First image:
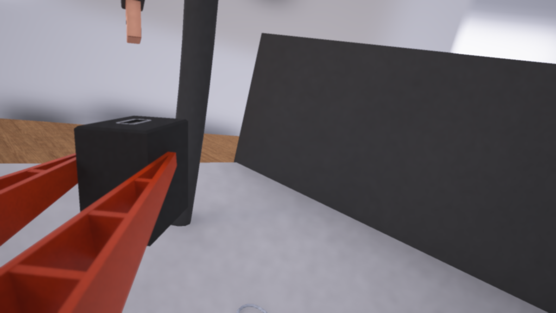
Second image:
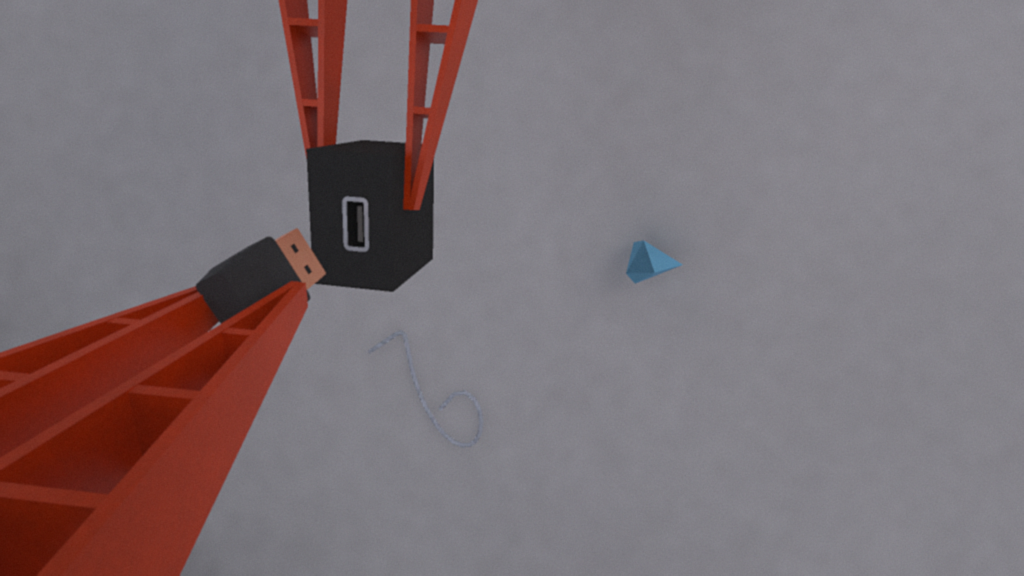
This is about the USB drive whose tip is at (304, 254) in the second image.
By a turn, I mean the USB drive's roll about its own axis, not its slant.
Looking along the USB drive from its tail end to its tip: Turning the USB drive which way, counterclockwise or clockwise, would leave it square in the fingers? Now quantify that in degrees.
Clockwise, 29°
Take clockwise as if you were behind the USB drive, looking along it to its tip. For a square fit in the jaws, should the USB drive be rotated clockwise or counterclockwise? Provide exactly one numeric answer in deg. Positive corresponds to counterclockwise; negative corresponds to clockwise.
-29
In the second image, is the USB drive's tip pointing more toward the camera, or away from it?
Away
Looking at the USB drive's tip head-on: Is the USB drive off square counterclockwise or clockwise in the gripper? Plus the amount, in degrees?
Clockwise, 29°
